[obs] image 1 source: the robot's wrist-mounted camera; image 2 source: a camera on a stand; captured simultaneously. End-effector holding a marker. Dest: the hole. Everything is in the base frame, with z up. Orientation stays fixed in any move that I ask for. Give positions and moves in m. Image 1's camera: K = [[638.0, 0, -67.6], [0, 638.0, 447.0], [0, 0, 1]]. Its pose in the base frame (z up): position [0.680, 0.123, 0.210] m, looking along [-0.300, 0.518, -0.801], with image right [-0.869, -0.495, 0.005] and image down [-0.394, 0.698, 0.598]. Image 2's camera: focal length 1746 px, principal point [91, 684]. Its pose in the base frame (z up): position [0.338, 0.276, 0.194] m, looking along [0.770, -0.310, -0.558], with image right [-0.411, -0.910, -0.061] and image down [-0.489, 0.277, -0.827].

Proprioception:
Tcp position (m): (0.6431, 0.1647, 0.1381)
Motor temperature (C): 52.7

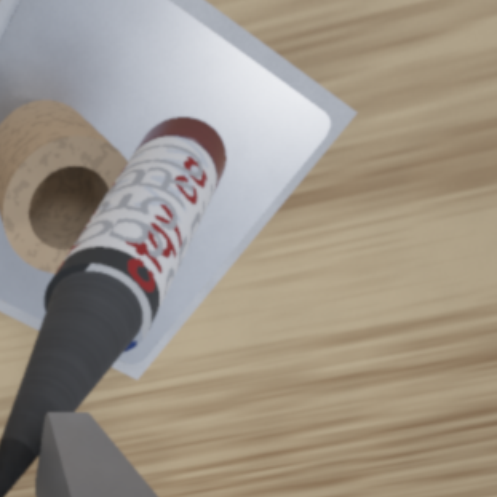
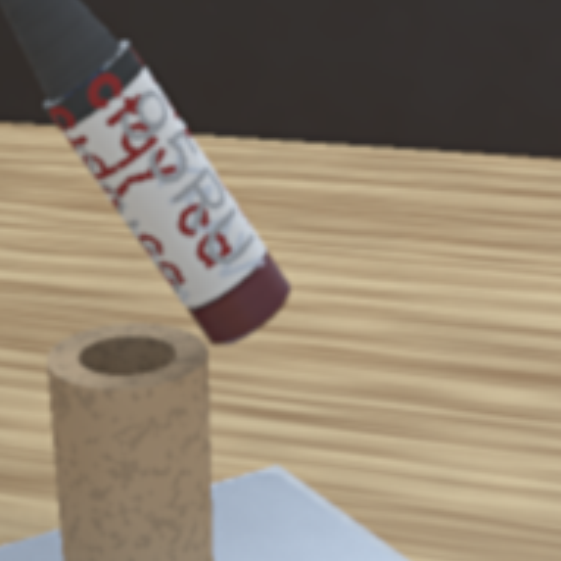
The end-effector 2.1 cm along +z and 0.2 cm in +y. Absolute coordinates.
(0.6431, 0.1667, 0.1591)
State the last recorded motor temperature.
52.7 C
